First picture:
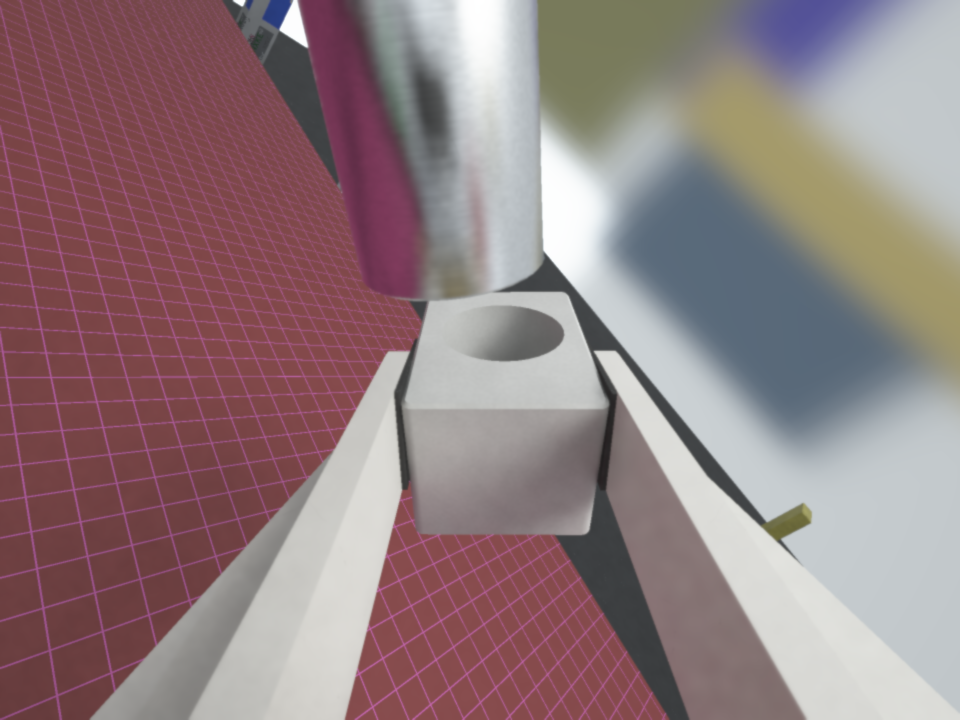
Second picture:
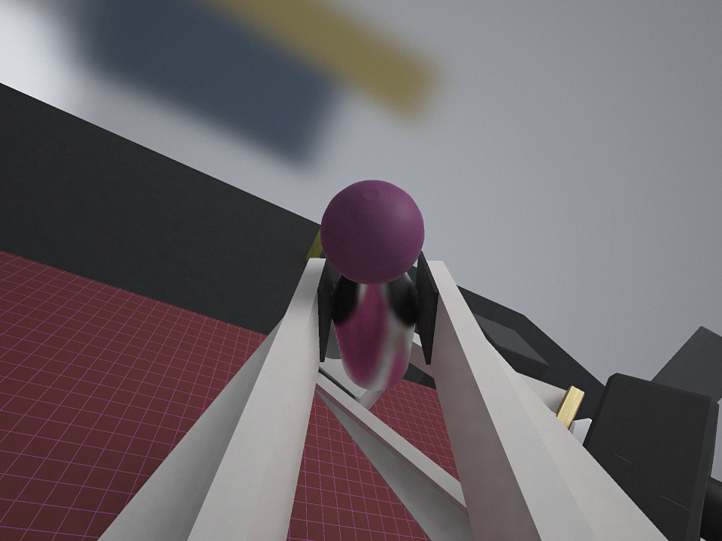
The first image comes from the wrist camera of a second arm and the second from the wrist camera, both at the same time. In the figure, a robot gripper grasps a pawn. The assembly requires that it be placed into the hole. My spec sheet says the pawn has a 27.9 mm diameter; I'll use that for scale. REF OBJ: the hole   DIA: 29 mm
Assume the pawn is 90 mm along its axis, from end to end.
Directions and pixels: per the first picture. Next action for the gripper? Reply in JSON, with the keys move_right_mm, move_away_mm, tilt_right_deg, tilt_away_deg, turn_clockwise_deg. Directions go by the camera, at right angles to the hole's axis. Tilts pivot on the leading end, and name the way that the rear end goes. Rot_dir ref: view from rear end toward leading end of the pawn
{"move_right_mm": 9.2, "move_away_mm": 30.7, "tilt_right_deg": 5, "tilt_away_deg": 0, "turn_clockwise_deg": 0}
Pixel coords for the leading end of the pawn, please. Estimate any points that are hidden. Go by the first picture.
(453, 264)
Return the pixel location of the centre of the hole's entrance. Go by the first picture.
(502, 330)
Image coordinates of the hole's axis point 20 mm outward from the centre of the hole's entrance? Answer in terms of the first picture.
(504, 247)
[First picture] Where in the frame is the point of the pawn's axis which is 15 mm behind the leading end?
(439, 160)
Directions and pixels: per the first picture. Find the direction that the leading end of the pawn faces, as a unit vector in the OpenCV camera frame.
[0.10, 0.85, 0.51]
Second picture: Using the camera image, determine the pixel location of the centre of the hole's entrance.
(338, 333)
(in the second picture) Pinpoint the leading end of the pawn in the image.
(375, 357)
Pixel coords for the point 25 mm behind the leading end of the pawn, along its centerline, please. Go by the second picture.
(374, 330)
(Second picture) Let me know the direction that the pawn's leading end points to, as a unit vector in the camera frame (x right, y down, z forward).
[0.05, 0.59, 0.81]
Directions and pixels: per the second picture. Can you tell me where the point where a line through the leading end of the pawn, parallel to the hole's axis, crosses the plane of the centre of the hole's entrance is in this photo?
(373, 383)
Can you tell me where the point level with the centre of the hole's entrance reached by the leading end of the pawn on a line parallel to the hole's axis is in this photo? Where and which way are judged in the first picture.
(458, 407)
